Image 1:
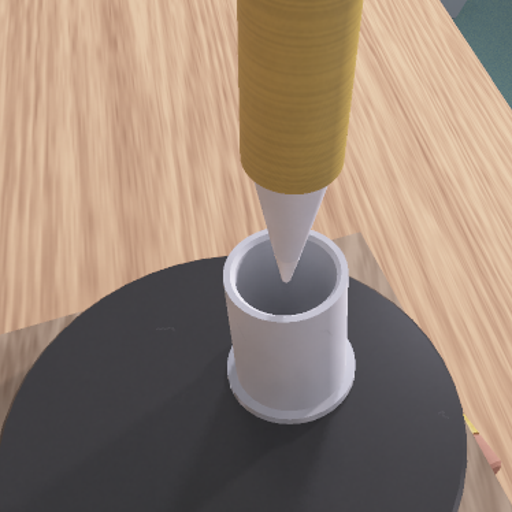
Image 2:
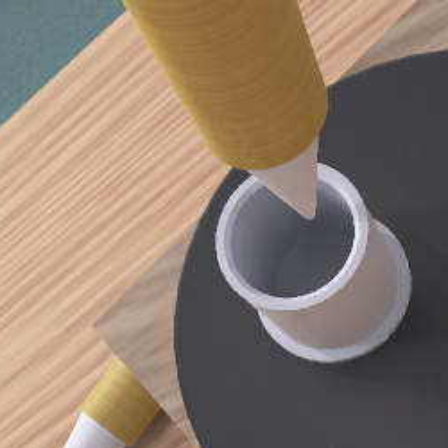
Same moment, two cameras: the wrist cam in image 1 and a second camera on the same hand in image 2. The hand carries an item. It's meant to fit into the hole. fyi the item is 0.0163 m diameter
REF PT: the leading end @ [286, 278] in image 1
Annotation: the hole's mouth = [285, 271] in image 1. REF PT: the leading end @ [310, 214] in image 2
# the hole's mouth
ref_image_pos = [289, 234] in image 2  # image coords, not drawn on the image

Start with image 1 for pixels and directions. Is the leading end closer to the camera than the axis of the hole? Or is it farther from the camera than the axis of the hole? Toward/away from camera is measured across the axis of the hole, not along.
closer
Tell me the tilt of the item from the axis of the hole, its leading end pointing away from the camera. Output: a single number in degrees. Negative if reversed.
4
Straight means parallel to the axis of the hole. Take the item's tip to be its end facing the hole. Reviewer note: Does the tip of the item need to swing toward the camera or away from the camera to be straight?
The tip needs to swing 4° toward the camera.
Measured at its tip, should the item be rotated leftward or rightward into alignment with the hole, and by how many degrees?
Rightward, 4°
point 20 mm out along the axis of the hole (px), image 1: [281, 198]
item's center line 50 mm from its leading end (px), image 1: [296, 72]
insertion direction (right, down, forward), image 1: [0.00, 0.66, 0.75]
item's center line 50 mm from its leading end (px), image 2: [230, 38]
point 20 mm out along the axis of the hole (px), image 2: [256, 193]
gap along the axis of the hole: 3 mm
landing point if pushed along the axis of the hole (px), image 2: [314, 220]
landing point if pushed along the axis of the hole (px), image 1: [286, 289]
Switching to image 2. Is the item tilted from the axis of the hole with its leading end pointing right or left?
left
